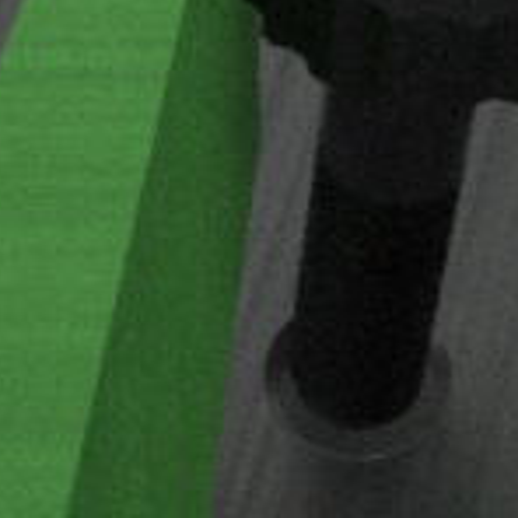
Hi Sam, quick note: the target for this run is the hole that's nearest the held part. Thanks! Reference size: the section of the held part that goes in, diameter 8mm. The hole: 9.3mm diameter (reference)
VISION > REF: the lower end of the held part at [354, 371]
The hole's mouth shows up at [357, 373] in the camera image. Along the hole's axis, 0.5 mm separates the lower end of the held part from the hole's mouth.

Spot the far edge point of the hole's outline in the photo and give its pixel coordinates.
[357, 304]
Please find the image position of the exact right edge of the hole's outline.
[439, 373]
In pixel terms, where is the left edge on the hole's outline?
[276, 374]
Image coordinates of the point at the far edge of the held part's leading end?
[354, 312]
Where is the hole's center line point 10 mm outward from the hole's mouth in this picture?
[357, 259]
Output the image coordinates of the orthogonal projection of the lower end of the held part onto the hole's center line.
[357, 368]
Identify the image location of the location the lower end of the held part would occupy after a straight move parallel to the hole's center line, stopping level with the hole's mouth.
[354, 376]
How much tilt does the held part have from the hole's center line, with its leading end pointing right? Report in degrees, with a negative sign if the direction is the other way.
-6
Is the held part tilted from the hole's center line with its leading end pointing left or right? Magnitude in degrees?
6° left
